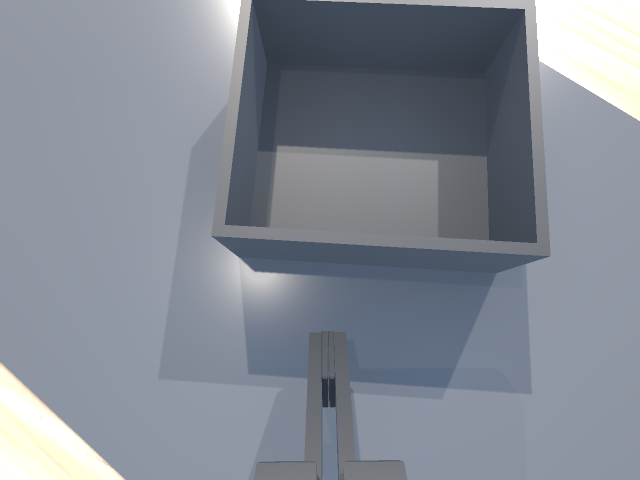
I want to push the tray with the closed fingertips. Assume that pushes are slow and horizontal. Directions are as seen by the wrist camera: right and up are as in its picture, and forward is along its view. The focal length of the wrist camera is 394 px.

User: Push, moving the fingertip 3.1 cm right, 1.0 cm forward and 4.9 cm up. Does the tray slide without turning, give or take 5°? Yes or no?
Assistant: No
